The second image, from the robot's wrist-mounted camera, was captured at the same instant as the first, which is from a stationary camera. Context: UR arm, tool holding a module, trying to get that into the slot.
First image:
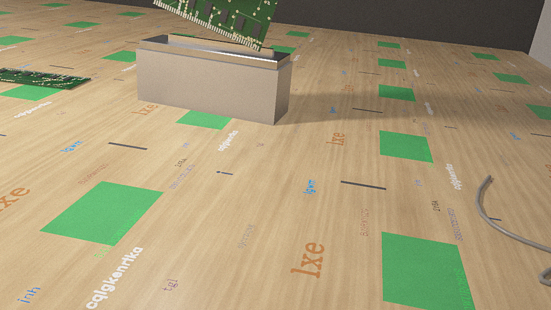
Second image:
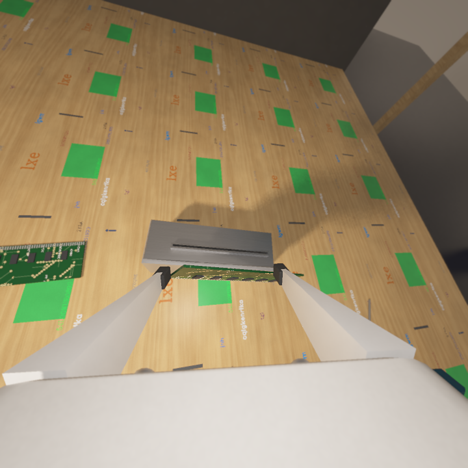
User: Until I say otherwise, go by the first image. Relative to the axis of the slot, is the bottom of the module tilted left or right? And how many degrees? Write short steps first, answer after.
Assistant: Bottom at (205, 27)
20 mm back along its center line: (213, 3)
If it were straight, that would be at (206, 1)
The difference has a component of 6.7 px right
At about 1.3 px/mm, that's 6.7 / 1.3 = 5.2 mm
Its tail end leans asin(5.2 / 20) = 15° that way, so its bottom points left
So: left, 15°
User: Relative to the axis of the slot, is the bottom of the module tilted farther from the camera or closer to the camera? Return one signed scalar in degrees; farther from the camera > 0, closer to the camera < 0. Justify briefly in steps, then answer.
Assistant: If it were straight, the module would be seen about 81° from end-on
It's seen about 75° from end-on
Its tail end leans 81 - 75 = 6° closer to the camera, so its bottom points farther from the camera
So: 6
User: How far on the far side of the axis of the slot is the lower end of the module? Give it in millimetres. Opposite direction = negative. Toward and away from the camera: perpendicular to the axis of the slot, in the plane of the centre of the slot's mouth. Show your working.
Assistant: The first image: bottom at (205, 27), slot at (219, 41)
The second image: bottom at (226, 279), slot at (222, 249)
Let g be the gap along the axis, d the offset away from the first image's camera, and s the offset to the right in the first image
s ≈ -11.9 mm
In the first image it looks 9.8 mm out along the axis: 0.98 g + 0.18 d = 9.8
In the second image it looks 15.6 mm across the axis (right is positive): -0.78 d + 0.63 s = 15.6
Solving: g = 15.4 mm, d = -29.6 mm
So: -29.6
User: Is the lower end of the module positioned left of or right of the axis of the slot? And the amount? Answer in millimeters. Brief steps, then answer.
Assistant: Bottom at (205, 27), slot at (219, 41)
Gap along the axis ≈ 15.5 mm
Pushed straight in, it lands at (205, 47)
Its miss has a component of 14.3 px left
Scale that way ≈ 1.2 px/mm
Offset = 14.3 / 1.2 = 11.9 mm
So: left, 11.9 mm
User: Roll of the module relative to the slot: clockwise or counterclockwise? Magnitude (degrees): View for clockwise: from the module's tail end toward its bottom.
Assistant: counterclockwise, 3°
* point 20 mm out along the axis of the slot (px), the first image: (220, 17)
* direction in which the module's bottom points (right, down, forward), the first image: [-0.35, 0.82, 0.45]
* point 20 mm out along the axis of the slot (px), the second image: (226, 242)
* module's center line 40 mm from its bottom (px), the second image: (254, 271)
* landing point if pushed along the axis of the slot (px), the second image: (223, 282)
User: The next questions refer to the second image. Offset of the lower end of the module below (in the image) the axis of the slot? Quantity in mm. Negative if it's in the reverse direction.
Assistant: 31.9
